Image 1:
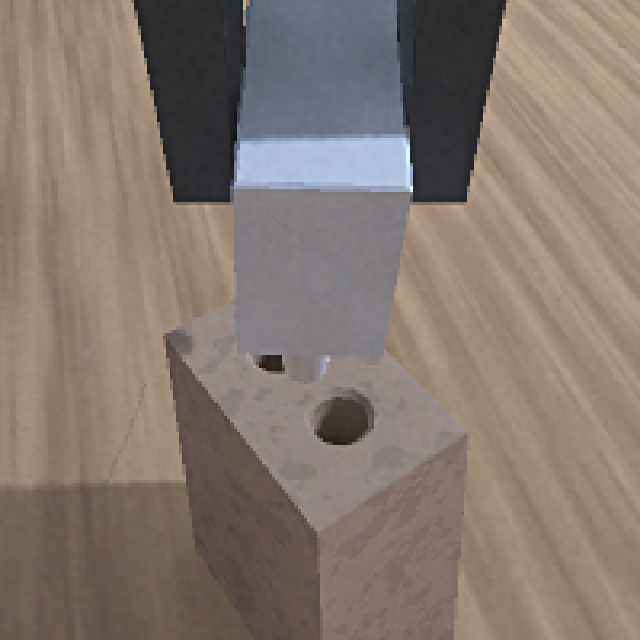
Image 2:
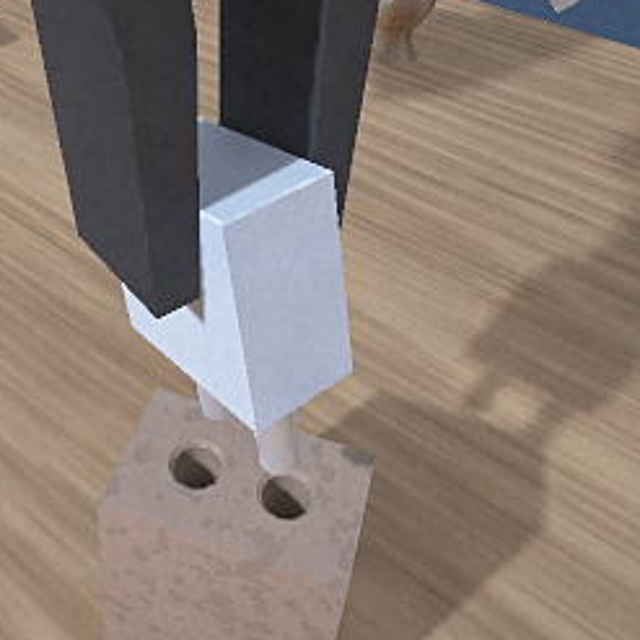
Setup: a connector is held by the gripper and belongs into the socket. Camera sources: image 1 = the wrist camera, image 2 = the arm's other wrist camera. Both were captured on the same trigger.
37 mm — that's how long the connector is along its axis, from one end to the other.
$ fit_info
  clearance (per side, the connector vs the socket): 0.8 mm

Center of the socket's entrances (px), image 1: (307, 380)
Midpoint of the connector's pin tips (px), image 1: (306, 310)
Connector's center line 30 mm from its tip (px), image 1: (319, 122)
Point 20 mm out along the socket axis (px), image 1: (301, 243)
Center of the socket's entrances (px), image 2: (241, 478)
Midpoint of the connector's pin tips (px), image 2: (249, 432)
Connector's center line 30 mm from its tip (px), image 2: (211, 218)
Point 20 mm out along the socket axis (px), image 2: (252, 372)
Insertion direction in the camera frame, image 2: [-0.04, 0.83, 0.56]
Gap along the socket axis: 10 mm
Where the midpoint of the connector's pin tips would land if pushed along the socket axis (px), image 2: (243, 482)
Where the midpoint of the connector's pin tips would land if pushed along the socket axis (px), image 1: (309, 375)

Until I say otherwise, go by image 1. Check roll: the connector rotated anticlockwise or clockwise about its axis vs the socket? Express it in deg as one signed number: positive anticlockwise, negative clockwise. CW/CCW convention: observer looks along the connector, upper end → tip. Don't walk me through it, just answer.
-35

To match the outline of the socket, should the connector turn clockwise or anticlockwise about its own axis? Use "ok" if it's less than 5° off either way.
Anticlockwise

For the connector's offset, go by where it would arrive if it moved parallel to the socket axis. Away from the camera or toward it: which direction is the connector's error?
Away from the camera.

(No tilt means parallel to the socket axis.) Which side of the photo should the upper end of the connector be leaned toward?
The left.

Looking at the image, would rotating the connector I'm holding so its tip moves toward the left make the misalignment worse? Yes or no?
Yes

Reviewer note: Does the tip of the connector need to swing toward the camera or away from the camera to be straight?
The tip needs to swing 14° toward the camera.

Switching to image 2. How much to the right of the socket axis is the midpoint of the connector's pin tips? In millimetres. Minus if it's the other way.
0
